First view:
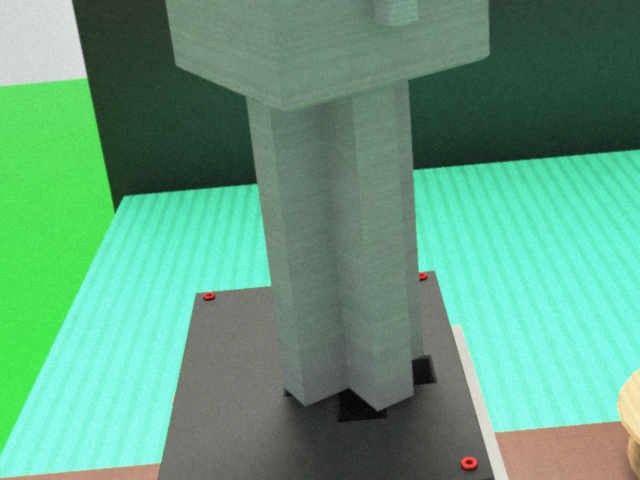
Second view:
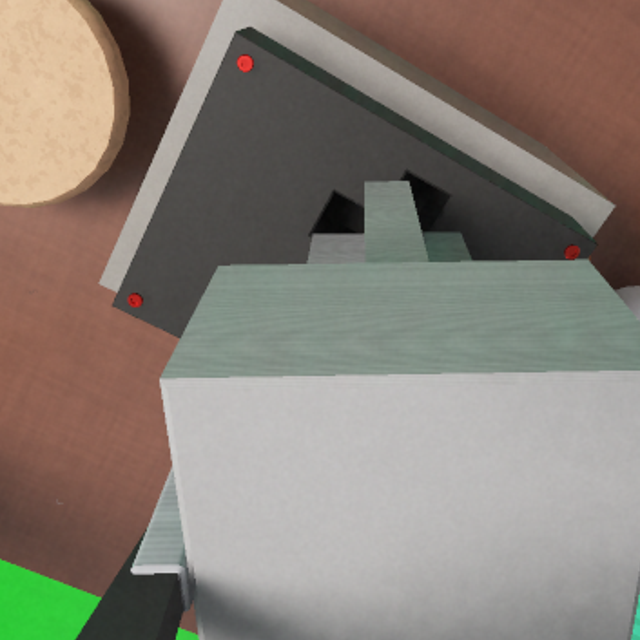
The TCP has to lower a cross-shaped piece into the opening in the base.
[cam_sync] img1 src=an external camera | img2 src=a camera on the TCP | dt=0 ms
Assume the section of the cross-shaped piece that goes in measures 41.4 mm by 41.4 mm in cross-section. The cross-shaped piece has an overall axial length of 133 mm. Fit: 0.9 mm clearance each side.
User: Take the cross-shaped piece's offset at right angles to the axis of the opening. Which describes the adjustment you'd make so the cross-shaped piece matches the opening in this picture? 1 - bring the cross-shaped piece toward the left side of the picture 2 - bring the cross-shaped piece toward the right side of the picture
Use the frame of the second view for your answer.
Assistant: 2

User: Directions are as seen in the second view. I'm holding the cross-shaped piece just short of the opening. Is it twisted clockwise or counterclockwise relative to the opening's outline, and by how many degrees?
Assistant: Counterclockwise, 30.2 degrees.

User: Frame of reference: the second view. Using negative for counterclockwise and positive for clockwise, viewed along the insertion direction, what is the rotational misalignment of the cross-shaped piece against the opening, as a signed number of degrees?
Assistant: -30.2°

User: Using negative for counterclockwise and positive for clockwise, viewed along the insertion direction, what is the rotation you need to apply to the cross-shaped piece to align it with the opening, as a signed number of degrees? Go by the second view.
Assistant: +30.2°
